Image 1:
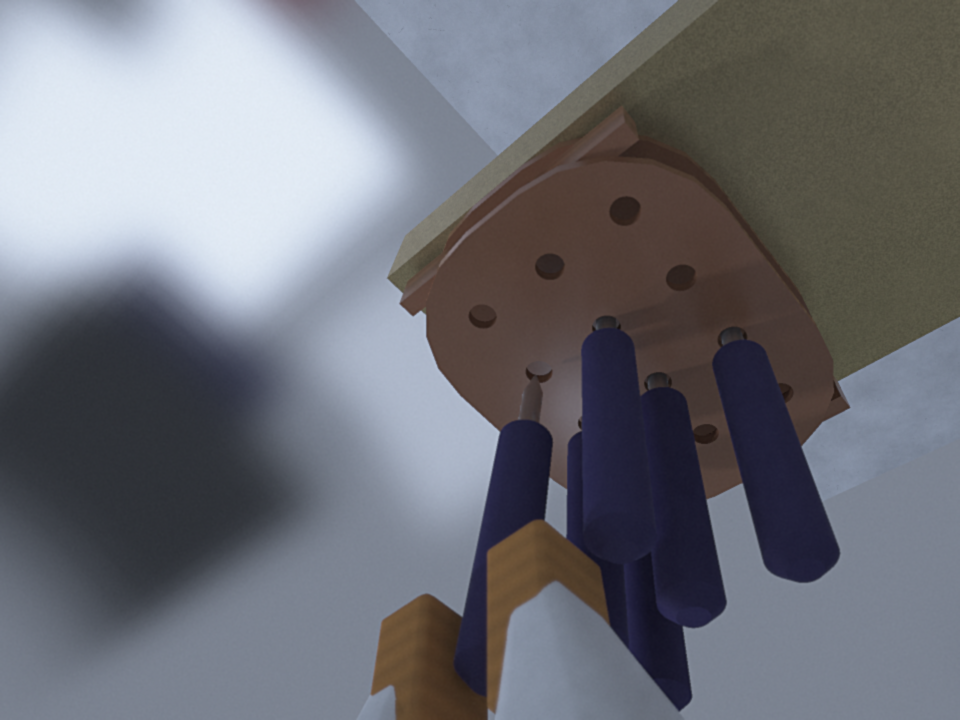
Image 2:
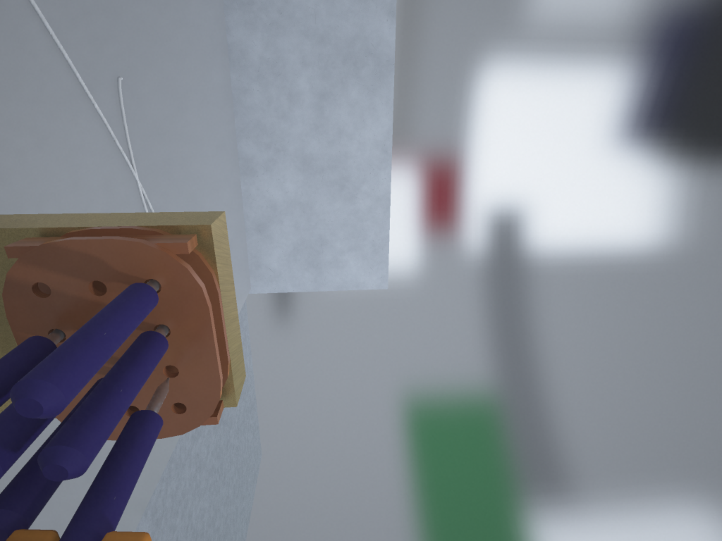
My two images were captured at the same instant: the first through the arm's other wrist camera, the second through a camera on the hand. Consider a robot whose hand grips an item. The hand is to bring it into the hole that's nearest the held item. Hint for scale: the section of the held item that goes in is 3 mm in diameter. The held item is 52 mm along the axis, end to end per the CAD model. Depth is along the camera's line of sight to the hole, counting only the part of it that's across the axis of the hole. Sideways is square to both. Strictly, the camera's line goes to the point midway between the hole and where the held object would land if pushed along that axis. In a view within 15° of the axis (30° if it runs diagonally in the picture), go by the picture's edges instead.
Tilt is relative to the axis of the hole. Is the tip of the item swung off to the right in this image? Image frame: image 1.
Yes.
